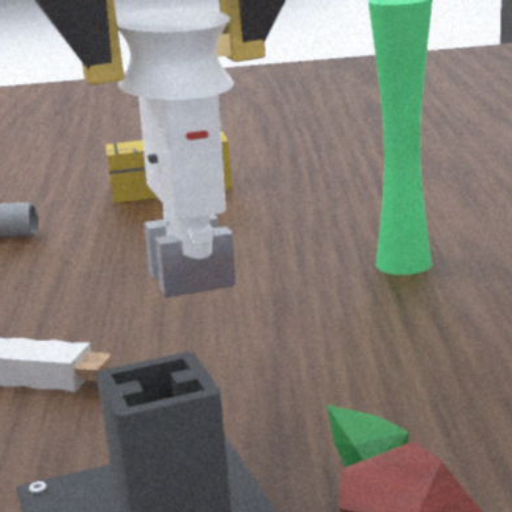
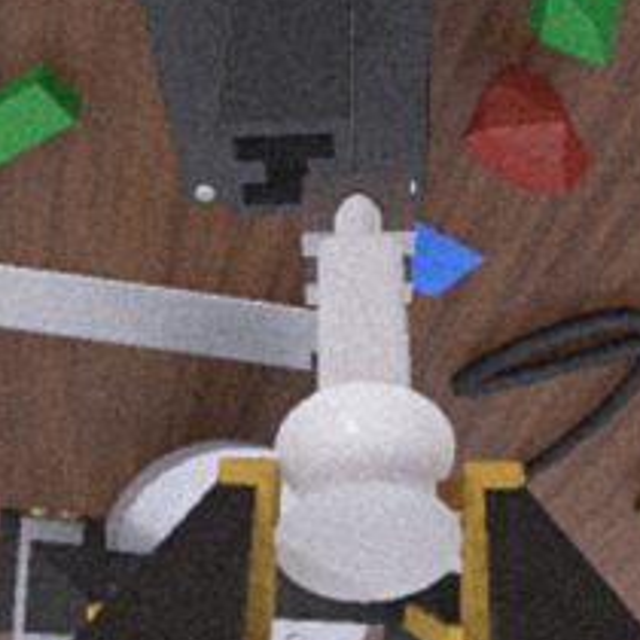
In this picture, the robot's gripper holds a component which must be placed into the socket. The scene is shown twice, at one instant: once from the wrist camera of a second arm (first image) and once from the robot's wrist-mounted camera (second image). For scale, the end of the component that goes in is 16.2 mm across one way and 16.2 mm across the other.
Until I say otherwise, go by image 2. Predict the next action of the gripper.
Move the component 11.9 mm left and 10.3 mm away from the camera. Then push it straight in.
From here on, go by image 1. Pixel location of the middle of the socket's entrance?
x=156, y=381
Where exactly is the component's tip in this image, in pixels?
x=191, y=280
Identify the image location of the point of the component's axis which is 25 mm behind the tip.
x=182, y=173
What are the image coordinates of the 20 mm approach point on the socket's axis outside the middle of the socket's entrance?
x=146, y=300
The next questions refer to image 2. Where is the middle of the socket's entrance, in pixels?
x=286, y=170
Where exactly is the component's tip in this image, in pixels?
x=357, y=208
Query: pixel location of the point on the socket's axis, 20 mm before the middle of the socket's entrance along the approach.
x=281, y=255
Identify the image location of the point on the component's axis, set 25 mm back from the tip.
x=361, y=336
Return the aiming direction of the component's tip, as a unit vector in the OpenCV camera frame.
[-0.01, -0.84, 0.55]
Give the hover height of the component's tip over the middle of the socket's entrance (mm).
18.7
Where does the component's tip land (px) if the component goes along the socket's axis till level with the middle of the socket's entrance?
x=356, y=129
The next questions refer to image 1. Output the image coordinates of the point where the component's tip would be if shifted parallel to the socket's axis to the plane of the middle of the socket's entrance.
x=199, y=353
